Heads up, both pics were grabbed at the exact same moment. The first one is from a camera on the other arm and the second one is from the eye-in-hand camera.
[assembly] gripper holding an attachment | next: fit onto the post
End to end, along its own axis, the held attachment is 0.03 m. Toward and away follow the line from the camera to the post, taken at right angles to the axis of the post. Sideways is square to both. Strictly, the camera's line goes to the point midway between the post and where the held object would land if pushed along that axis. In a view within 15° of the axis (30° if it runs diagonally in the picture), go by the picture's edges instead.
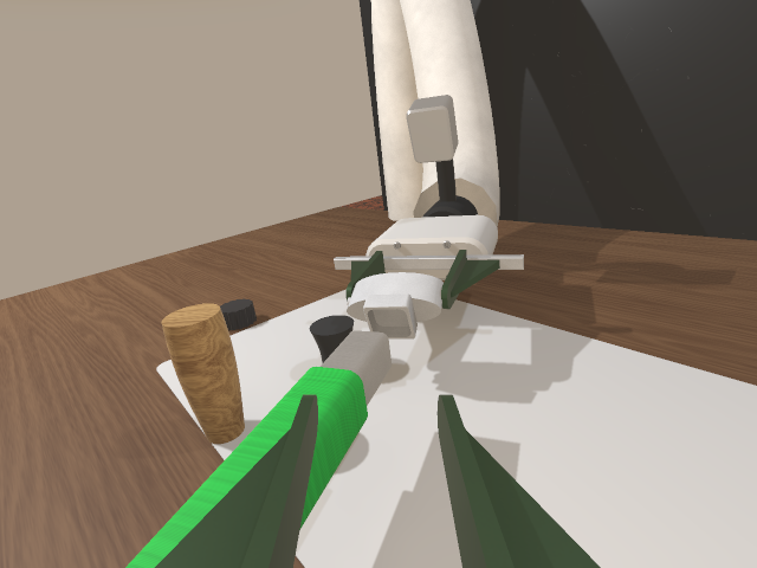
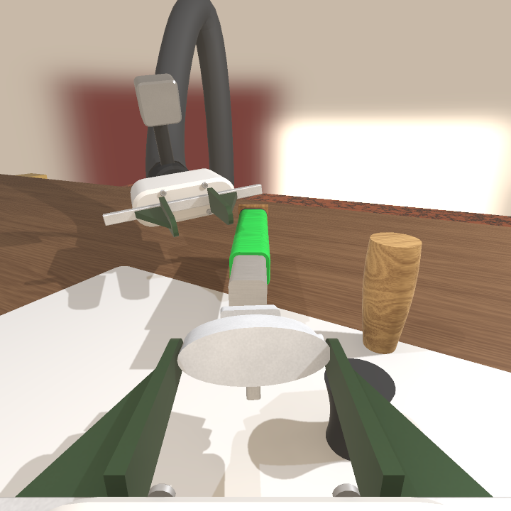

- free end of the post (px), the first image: (370, 350)
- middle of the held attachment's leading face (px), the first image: (389, 323)
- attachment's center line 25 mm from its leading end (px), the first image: (397, 291)
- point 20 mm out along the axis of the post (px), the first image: (385, 330)
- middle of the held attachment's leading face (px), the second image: (249, 333)
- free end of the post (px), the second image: (247, 297)
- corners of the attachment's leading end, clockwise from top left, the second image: (220, 306), (276, 304), (277, 360), (221, 362)
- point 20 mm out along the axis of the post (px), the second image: (246, 319)
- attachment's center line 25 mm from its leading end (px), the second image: (254, 352)
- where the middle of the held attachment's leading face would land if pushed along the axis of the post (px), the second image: (250, 299)
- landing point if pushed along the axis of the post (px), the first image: (367, 352)
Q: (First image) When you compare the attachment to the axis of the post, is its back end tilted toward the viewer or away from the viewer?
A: toward
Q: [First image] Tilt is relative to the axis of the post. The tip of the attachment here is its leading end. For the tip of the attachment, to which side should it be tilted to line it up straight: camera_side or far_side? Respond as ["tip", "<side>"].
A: ["tip", "camera_side"]
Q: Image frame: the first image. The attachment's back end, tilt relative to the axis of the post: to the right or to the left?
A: left
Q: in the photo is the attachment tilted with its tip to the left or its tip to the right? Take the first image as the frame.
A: right
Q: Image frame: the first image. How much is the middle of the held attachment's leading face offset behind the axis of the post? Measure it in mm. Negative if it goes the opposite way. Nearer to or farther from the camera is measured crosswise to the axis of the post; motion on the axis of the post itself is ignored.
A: 1.9
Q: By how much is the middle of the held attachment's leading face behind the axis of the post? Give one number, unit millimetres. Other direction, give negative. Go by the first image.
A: 1.9
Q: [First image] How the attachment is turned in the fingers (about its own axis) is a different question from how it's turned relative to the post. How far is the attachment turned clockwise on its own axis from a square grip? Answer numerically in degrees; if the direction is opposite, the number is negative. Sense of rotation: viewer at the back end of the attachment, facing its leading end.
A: -0.8
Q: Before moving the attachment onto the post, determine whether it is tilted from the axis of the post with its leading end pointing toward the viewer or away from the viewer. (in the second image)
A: away
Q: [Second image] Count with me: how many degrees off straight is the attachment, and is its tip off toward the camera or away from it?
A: 19.6 degrees, away from the camera.
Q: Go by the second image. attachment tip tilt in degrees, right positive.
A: -5.2
